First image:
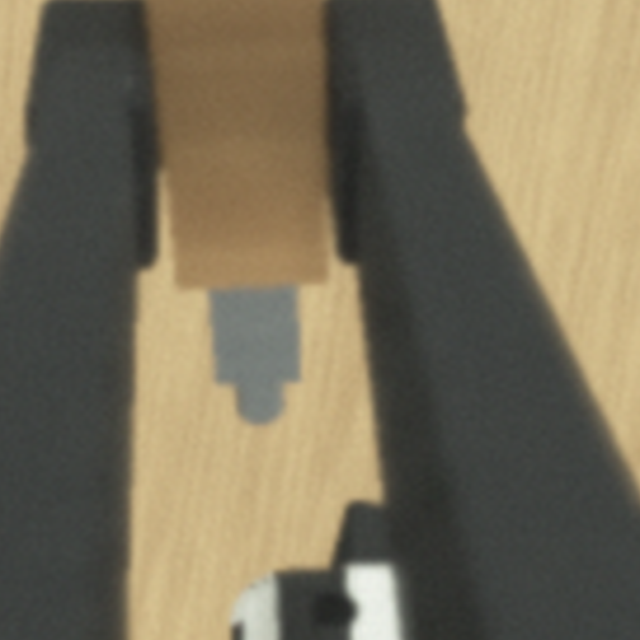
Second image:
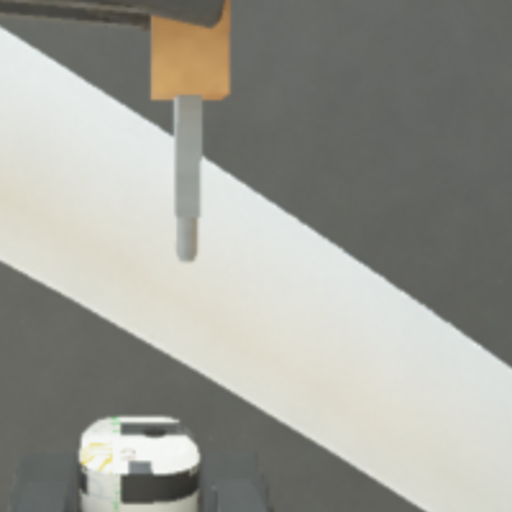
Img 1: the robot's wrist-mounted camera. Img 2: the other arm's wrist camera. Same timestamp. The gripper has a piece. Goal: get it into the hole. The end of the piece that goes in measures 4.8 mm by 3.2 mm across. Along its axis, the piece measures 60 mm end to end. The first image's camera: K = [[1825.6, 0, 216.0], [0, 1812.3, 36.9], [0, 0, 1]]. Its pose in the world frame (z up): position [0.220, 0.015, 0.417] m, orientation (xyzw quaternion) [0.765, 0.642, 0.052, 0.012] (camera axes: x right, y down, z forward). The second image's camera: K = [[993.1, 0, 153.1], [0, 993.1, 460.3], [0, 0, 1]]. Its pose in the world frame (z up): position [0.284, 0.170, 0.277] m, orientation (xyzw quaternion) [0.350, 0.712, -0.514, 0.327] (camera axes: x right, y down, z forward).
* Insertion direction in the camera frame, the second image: [0.00, 0.95, 0.32]
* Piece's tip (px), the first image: (261, 414)
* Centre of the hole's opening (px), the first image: (333, 610)
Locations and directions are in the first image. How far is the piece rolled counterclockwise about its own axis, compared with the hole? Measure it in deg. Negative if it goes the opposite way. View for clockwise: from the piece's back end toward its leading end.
0
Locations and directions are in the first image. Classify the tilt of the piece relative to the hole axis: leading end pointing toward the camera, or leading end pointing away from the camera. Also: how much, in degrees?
0°
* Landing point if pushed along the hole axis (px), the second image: (184, 419)
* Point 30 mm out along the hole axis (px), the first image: (342, 418)
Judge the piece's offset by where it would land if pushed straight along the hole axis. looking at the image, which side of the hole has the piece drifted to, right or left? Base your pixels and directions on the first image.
left
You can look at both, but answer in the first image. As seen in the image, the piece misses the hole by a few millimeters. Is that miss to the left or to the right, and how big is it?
To the left, 7 mm
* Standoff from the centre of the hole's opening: 25 mm
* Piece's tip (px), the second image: (186, 260)
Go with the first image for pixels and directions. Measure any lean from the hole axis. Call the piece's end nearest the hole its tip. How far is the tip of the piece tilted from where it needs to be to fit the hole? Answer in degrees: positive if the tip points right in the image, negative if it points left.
+2°
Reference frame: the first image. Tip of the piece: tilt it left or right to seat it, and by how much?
Left by 2°
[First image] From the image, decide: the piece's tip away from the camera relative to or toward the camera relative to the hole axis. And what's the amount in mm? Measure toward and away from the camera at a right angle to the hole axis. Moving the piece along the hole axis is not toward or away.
Away, 5 mm
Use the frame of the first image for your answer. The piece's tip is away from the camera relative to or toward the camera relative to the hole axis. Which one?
Away
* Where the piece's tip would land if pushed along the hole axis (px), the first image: (261, 569)
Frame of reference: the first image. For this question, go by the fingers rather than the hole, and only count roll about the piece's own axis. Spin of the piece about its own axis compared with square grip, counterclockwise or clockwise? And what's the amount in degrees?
0°
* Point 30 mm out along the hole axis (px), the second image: (154, 229)
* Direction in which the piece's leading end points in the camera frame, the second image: [0.00, 0.96, 0.28]
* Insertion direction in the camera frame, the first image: [0.02, 0.78, 0.63]
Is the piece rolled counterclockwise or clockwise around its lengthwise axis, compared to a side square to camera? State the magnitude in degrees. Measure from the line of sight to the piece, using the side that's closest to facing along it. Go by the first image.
Clockwise, 1°
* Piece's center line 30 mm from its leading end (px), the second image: (188, 44)
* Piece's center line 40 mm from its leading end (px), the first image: (241, 96)
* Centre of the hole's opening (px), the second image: (154, 433)
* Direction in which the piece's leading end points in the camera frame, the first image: [0.05, 0.78, 0.63]
